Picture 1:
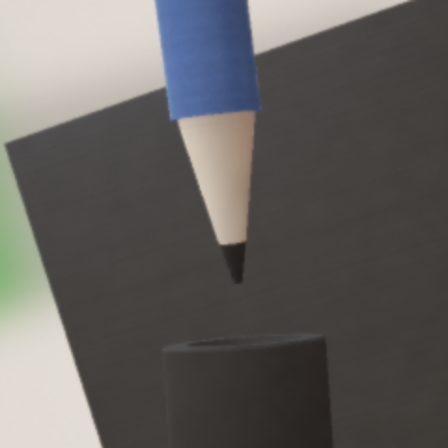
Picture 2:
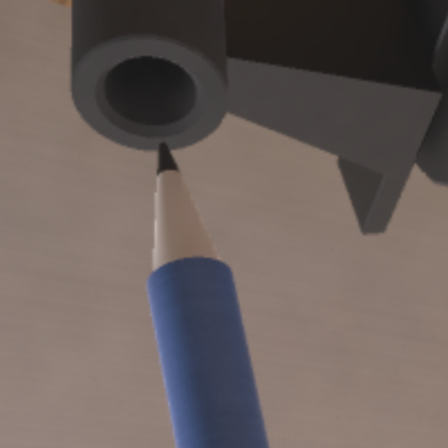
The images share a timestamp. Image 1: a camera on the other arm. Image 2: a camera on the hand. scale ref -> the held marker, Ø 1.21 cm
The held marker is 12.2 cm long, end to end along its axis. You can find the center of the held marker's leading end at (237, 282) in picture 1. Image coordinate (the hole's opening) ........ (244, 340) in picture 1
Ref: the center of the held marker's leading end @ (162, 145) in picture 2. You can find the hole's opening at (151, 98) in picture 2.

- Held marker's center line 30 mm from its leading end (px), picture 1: (209, 60)
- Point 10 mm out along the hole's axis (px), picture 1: (239, 269)
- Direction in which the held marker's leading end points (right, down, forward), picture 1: [0.11, 0.98, 0.17]
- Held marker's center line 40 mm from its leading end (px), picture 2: (212, 391)
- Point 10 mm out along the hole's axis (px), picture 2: (152, 152)
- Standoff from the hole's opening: 8 mm
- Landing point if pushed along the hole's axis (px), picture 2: (161, 101)
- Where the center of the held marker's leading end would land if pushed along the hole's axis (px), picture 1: (242, 341)
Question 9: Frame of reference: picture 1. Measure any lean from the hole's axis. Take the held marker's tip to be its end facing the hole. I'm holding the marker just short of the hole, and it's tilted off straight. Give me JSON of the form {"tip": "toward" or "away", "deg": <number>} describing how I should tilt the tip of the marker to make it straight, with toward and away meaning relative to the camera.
{"tip": "toward", "deg": 9}
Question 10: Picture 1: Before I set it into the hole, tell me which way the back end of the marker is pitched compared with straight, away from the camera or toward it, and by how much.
Toward the camera by 9°
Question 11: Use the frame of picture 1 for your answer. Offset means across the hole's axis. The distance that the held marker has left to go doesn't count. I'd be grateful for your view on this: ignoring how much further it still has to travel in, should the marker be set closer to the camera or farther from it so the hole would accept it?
farther
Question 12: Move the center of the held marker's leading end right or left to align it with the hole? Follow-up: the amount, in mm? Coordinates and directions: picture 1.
0 mm
